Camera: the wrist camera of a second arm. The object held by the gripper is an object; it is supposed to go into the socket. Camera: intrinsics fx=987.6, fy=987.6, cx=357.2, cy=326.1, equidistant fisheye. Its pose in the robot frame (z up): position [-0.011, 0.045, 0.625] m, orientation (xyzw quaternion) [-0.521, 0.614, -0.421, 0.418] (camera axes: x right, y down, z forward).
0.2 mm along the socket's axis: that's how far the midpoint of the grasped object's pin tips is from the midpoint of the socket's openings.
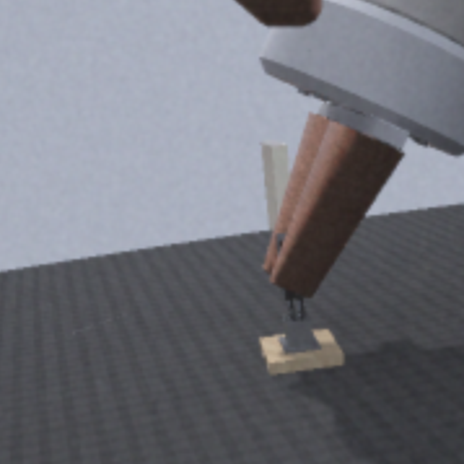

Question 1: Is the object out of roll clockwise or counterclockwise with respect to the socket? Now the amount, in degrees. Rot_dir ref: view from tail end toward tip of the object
Can't tell exactly from this view: somewhere between 28° clockwise and 25° counterclockwise. A closer look or another angle would help.
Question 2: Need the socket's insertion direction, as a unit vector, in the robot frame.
[0.00, 0.00, -1.00]
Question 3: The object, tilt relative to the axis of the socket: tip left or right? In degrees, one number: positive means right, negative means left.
0
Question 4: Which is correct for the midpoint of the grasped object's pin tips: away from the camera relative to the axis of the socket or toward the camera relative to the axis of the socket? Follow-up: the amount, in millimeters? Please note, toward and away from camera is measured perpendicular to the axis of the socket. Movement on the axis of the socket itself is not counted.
Hard to tell from this view: somewhere between 8.0 mm toward and 6.0 mm away. A closer look or another angle would help.
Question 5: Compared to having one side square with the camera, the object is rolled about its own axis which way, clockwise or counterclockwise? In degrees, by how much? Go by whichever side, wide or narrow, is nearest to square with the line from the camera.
Unclear from this view: probably between 16° clockwise and 36° counterclockwise. A closer look or another angle would help.
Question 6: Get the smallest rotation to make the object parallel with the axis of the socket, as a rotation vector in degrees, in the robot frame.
[0, 0, 0]
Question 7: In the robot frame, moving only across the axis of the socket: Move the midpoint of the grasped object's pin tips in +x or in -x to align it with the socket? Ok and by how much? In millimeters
Hard to tell from this view: probably between 8.0 mm -x and 6.0 mm +x. I'd look again from closer, or from another side.
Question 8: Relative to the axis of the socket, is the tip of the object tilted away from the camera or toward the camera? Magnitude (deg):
Can't tell exactly from this view: probably between 13° toward and 14° away. A closer look or another angle would help.
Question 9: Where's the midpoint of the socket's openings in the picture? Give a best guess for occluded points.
[296, 317]
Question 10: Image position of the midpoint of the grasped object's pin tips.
[296, 316]
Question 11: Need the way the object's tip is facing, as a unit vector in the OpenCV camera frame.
[0.07, 0.95, 0.30]
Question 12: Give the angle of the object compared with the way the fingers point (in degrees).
29°
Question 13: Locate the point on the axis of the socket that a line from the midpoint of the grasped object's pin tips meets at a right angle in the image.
[296, 316]
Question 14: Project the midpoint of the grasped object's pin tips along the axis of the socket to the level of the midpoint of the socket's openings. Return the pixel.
[296, 317]
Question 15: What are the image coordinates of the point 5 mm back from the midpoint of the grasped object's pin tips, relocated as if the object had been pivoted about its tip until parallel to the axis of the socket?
[295, 303]
